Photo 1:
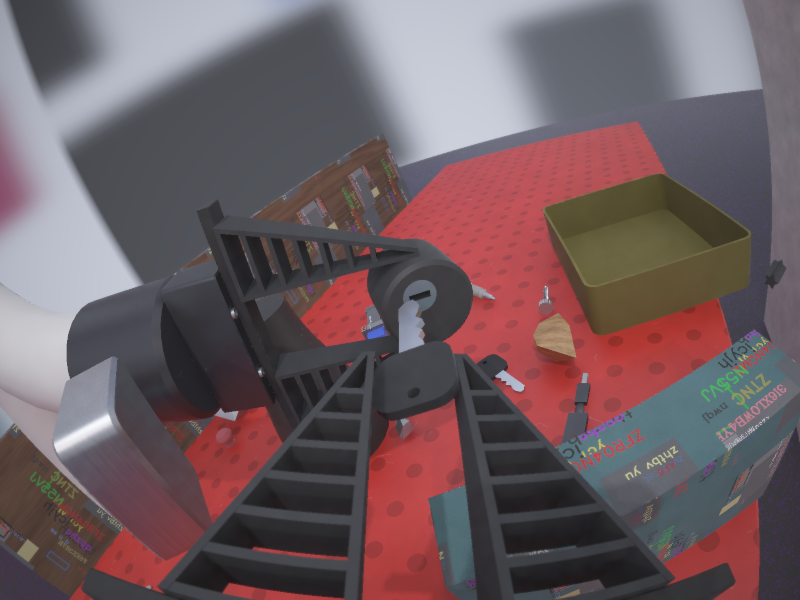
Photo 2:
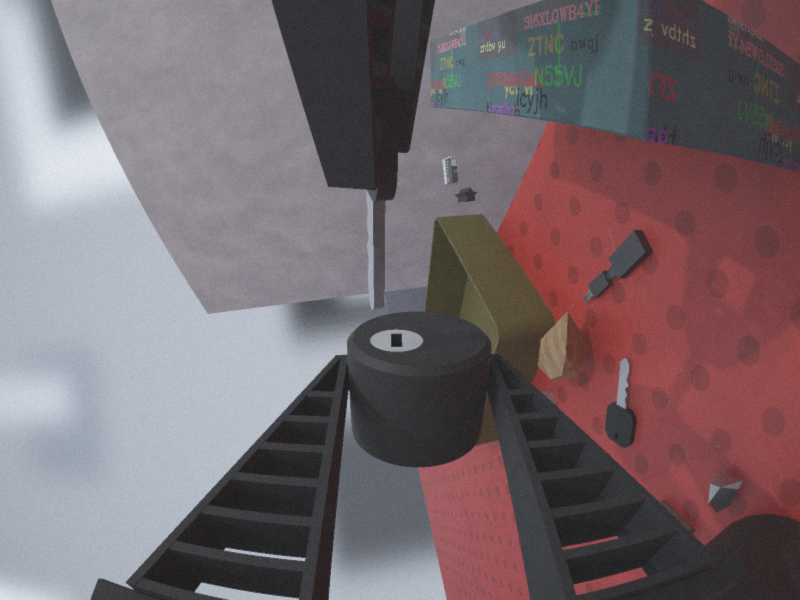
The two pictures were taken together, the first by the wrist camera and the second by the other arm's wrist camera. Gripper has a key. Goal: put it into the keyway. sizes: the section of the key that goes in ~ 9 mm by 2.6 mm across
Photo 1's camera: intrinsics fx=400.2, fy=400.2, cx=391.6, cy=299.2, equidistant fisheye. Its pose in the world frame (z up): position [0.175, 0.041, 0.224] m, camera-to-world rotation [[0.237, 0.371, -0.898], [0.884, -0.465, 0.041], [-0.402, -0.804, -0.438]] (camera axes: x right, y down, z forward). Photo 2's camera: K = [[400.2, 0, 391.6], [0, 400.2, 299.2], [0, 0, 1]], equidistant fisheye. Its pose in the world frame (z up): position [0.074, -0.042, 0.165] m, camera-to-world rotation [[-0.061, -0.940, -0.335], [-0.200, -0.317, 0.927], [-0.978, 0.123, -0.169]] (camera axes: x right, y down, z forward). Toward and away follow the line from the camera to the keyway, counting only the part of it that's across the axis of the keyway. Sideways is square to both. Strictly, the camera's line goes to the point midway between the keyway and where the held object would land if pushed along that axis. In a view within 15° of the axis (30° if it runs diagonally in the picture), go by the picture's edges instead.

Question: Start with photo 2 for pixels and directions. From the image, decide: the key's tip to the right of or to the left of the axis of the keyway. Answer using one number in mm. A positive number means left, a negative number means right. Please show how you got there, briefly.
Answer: Tip at [376, 306], keyway at [396, 340]
Gap along the axis ≈ 12.8 mm
Pushed straight in, it lands at [376, 351]
Its miss has a component of 20.0 px left
Scale that way ≈ 3.63 px/mm
Offset = 20.0 / 3.63 = 5.5 mm
Final answer: +5.5

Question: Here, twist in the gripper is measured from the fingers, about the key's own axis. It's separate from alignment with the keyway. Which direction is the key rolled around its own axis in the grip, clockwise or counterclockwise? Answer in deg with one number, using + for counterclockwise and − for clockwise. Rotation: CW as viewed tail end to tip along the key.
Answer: +26

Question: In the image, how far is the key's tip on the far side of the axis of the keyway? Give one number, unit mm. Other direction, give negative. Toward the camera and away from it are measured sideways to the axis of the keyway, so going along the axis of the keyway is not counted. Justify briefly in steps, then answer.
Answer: Photo 2: tip at [376, 306], keyway at [396, 340]
Photo 1: tip at [410, 303], keyway at [420, 296]
Let g be the gap along the axis, d the offset away from photo 2's camera, and s the offset to the right in photo 2
s ≈ -5.5 mm
In photo 2 it looks 8.5 mm out along the axis: 0.91 g + 0.42 d + 0.01 s = 8.5
In photo 1 it looks -4.6 mm across the axis (right is positive): 0.92 d - 0.38 s = -4.6
Solving: g = 12.8 mm, d = -7.3 mm
Final answer: -7.3

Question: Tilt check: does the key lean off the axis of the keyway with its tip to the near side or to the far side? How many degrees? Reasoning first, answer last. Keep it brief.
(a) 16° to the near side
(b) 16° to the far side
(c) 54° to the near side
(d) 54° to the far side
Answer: If it were straight, the key would be seen about 70° from end-on
It's seen about 54° from end-on
Its tail end leans 70 - 54 = 16° to the near side, so its tip points to the far side
Final answer: b

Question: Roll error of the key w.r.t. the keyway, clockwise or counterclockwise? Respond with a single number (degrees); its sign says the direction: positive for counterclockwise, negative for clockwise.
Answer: +13

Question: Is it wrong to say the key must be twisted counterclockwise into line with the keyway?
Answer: Yes

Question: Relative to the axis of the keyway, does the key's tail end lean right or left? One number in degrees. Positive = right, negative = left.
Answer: +1

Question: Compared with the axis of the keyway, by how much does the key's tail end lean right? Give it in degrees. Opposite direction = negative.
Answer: +1

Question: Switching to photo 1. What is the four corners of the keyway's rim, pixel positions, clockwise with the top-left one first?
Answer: [408, 296], [429, 289], [430, 296], [410, 302]

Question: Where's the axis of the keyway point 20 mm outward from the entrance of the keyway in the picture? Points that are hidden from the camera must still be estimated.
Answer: [436, 317]

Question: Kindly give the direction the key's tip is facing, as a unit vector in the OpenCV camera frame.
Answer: [0.01, -0.50, 0.87]

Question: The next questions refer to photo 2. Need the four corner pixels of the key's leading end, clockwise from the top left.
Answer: [370, 304], [380, 302], [382, 309], [371, 310]

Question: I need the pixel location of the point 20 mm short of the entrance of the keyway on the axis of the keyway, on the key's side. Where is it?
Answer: [396, 271]

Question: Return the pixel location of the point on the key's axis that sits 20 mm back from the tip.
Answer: [375, 235]

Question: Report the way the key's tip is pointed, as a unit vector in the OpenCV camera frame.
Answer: [-0.01, 0.82, 0.57]

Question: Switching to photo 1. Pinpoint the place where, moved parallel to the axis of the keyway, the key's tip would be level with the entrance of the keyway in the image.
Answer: [401, 290]

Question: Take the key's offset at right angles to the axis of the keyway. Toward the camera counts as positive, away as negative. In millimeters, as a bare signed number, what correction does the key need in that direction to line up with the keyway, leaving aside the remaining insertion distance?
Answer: -7.7

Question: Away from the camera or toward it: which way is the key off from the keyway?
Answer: toward
